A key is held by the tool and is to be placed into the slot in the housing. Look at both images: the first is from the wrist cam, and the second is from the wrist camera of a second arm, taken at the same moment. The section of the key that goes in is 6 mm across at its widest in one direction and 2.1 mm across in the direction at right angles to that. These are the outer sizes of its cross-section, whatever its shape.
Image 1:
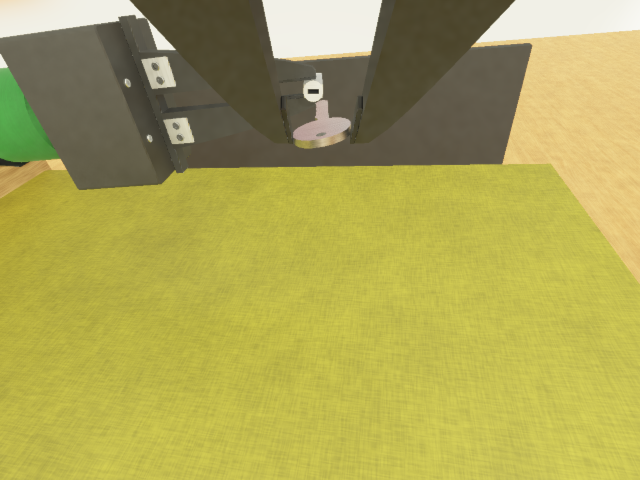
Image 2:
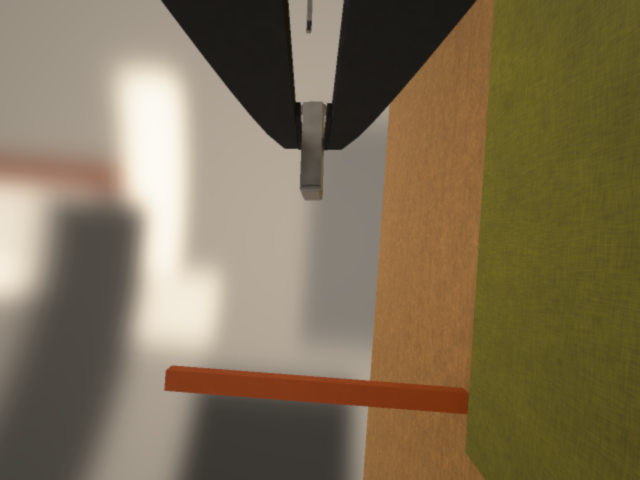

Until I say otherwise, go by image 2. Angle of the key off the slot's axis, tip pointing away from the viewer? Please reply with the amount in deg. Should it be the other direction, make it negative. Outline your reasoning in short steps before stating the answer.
Tip at (308, 31)
10 mm back along its center line: (309, 12)
If it were straight, that would be at (309, 12)
The difference has a component of 0.4 px toward the viewer
At about 1.91 px/mm, that's 0.4 / 1.91 = 0.2 mm
Its rear end leans asin(0.2 / 10) = 1° that way, so its tip points away from the viewer
Answer: 1
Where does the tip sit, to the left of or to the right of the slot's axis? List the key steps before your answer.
Tip at (308, 31), slot at (314, 110)
Gap along the axis ≈ 41.3 mm
Pushed straight in, it lands at (305, 116)
Its miss has a component of 8.4 px to the left
Scale that way ≈ 2.45 px/mm
Offset = 8.4 / 2.45 = 3.4 mm
Answer: Left
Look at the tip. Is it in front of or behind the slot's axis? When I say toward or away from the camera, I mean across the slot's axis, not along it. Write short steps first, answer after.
Image 2: tip at (308, 31), slot at (314, 110)
Image 1: tip at (321, 102), slot at (313, 91)
Let g be the gap along the axis, d the offset away from image 2's camera, and s the offset to the right in image 2
s ≈ -3.4 mm
In image 2 it looks 32.2 mm out along the axis: 0.84 g - 0.54 d - 0.01 s = 32.2
In image 1 it looks 4.4 mm across the axis (right is positive): 0.99 d + 0.14 s = 4.4
Solving: g = 41.5 mm, d = 4.9 mm
Answer: Behind
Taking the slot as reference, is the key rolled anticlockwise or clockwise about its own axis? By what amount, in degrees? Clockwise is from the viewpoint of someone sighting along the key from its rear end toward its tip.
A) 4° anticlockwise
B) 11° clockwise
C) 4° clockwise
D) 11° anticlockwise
D
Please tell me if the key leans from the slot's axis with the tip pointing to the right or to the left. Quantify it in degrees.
0°
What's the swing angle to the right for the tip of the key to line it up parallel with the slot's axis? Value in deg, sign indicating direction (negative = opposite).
0
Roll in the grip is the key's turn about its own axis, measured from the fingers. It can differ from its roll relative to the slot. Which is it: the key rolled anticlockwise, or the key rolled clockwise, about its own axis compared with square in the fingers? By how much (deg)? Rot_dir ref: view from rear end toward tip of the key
11° anticlockwise
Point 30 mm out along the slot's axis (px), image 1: (313, 104)
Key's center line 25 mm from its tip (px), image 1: (321, 117)
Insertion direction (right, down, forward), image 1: [-0.01, -0.59, 0.81]
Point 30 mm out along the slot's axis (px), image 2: (316, 46)
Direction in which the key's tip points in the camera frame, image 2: [-0.03, 0.98, -0.19]
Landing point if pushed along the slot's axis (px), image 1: (320, 84)
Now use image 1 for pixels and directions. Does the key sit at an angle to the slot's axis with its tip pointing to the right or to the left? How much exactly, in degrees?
1° right
